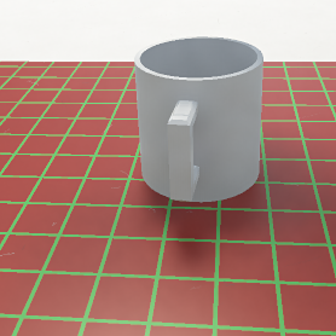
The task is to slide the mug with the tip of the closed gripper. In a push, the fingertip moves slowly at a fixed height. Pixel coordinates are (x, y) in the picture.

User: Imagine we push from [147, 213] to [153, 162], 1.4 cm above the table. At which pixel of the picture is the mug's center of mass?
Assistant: [197, 127]

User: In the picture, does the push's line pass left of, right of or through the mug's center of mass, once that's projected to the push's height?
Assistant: Left of it

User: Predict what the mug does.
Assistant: It slides, and turns clockwise by about 20° (seen from above).
